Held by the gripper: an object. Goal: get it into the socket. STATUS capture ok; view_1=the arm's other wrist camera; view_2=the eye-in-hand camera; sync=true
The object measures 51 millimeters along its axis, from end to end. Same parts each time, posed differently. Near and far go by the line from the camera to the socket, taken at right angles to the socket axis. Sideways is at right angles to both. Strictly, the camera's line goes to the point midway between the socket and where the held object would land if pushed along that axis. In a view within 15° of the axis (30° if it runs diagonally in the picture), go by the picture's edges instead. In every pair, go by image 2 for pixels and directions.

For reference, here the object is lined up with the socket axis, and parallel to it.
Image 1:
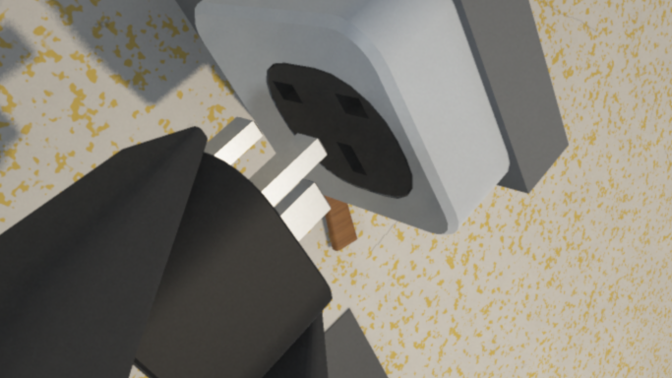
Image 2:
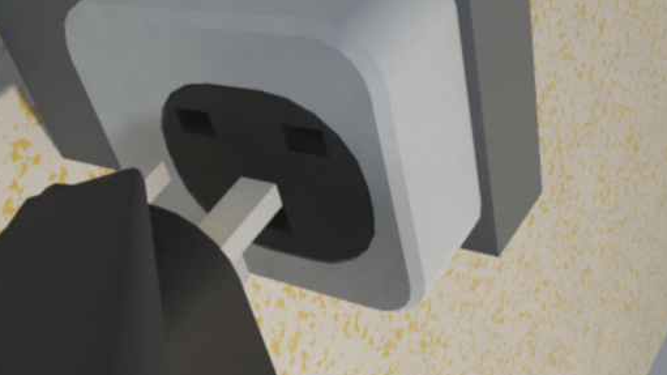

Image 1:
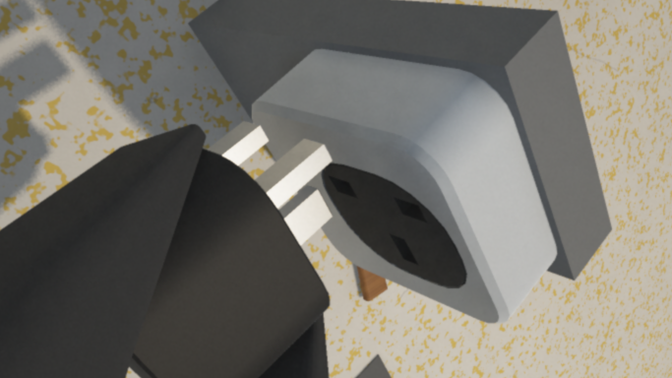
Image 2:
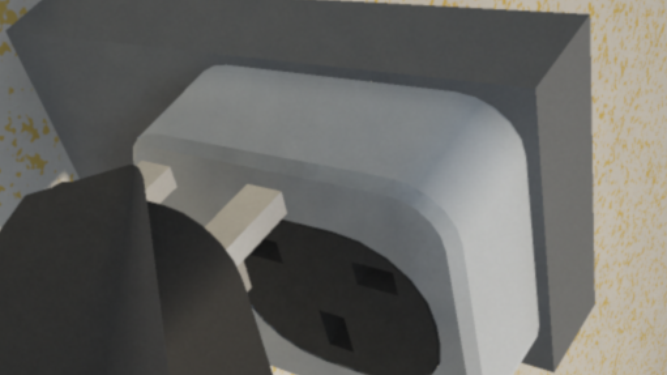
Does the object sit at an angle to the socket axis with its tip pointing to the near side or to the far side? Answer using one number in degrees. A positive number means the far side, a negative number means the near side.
2
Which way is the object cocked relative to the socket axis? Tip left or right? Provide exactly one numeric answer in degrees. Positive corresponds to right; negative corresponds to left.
2
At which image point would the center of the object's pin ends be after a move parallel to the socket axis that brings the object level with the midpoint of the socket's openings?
[246, 208]
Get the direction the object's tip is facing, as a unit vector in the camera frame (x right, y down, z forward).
[0.62, -0.66, 0.43]
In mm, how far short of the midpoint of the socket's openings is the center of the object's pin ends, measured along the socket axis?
5.7 mm

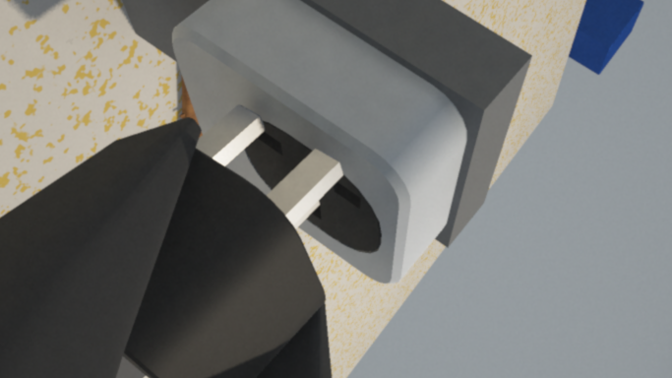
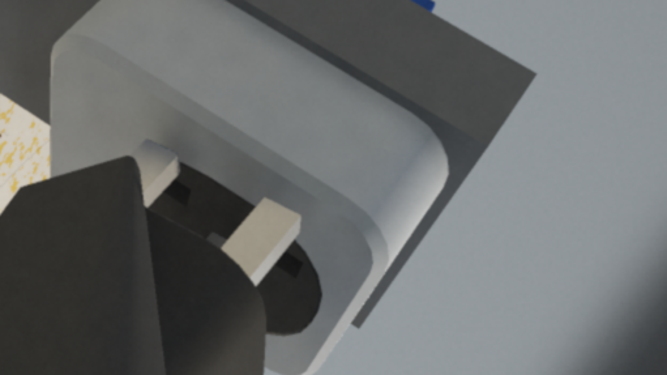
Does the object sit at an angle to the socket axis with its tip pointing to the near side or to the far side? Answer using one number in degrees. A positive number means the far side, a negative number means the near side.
-1
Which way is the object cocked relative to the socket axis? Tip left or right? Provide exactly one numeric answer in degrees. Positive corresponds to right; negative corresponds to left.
1
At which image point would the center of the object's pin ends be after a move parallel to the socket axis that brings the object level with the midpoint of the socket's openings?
[229, 214]
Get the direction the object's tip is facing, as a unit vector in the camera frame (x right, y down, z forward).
[0.59, -0.70, 0.40]
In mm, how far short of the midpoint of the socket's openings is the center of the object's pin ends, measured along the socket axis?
1.8 mm

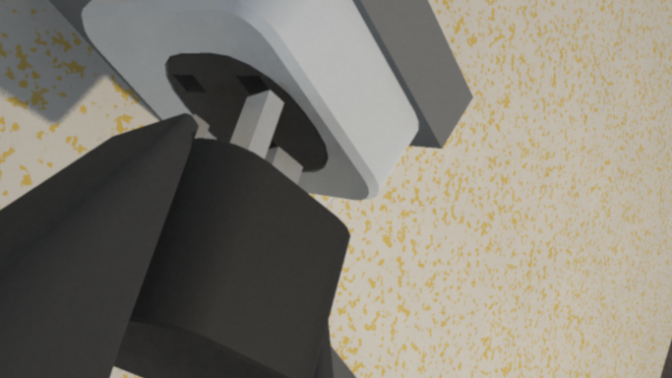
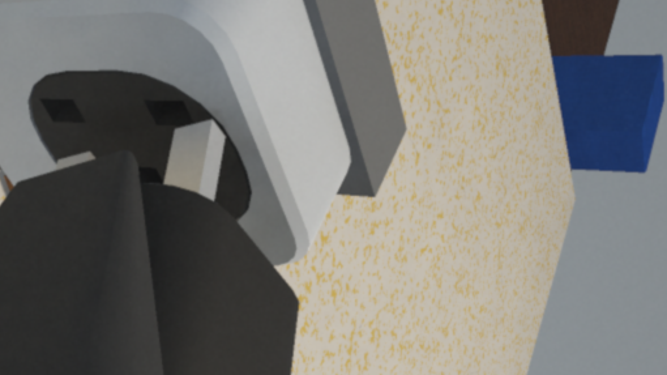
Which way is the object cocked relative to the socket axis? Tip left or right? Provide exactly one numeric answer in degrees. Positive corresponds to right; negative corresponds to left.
-16
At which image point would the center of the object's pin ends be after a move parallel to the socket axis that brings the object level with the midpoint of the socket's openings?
[184, 157]
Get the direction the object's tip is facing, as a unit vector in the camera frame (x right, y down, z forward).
[0.17, -0.88, 0.45]
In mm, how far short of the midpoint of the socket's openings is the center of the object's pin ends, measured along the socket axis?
5.7 mm
